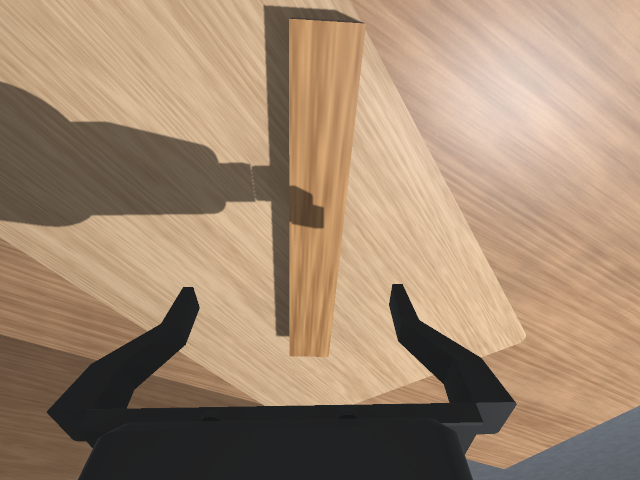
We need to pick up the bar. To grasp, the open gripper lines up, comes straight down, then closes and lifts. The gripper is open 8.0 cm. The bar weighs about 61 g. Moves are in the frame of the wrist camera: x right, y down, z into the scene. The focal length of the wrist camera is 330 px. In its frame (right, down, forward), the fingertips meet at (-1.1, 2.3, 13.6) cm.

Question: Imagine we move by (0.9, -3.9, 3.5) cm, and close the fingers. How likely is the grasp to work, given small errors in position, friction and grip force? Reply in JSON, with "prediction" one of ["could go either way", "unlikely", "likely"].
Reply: {"prediction": "could go either way"}
